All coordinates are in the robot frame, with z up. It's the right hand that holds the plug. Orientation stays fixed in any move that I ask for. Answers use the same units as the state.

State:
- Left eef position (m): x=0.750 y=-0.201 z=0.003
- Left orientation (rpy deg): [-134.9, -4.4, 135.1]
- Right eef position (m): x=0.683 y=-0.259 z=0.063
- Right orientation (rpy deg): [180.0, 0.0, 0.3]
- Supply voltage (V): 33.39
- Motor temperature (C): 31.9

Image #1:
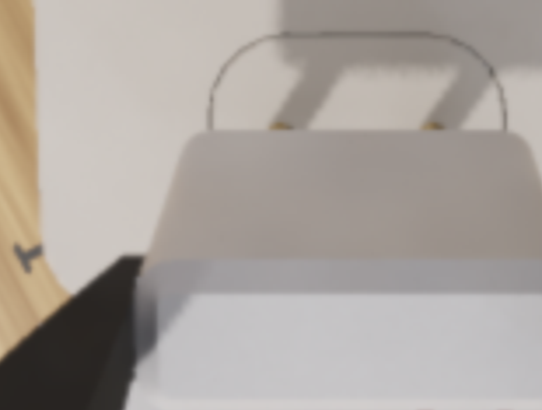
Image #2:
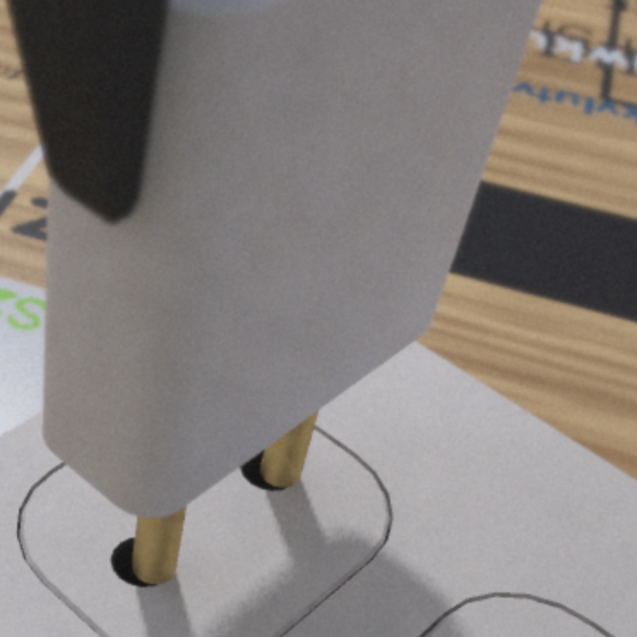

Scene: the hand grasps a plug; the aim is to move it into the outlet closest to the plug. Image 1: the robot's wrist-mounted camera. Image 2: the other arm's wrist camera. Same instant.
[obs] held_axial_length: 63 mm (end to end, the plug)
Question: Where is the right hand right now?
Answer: x=0.683 y=-0.259 z=0.063
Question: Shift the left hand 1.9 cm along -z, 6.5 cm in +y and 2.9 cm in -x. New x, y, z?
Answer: x=0.721 y=-0.136 z=-0.016
